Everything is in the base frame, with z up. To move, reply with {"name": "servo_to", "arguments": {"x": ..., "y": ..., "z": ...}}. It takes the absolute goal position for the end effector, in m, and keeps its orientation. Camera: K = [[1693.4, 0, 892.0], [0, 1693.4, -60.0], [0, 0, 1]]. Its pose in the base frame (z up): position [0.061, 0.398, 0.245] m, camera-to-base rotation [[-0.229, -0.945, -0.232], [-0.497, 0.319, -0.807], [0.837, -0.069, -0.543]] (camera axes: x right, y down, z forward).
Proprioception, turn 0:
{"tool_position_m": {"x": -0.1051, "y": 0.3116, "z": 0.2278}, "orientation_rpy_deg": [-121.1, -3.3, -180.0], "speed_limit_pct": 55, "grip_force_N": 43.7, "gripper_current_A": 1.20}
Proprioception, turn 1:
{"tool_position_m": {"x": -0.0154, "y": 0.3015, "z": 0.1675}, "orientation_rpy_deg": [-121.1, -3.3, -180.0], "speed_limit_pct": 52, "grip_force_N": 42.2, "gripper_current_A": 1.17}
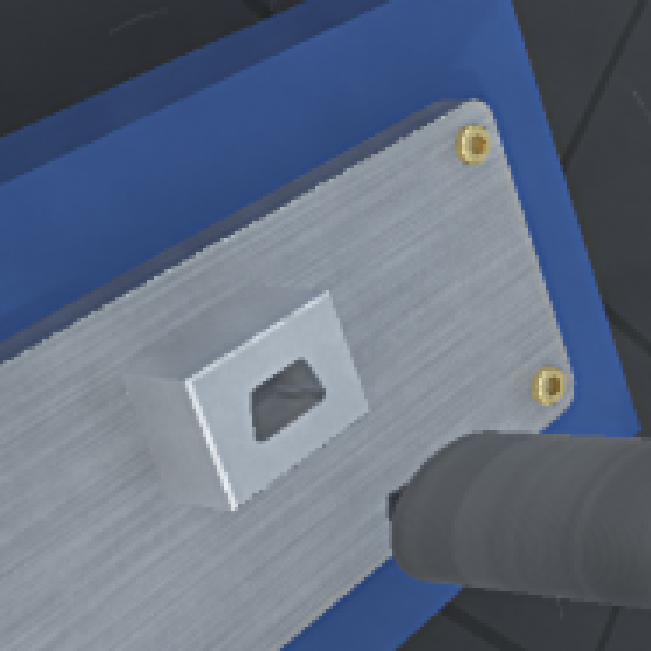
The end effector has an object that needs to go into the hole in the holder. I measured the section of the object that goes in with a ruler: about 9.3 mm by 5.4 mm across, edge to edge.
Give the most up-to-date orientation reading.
[-121.1, -3.3, -180.0]
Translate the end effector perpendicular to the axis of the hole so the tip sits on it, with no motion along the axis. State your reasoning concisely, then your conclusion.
Now at {"x": -0.0154, "y": 0.3015, "z": 0.1675}
Move by {"x": 0.0022, "y": -0.0106, "z": 0.0000}
x: -0.0154 + 0.0022 = -0.0132
y: 0.3015 - 0.0106 = 0.2909
z: 0.1675 + 0.0000 = 0.1675
So: {"name": "servo_to", "arguments": {"x": -0.0132, "y": 0.2909, "z": 0.1675}}
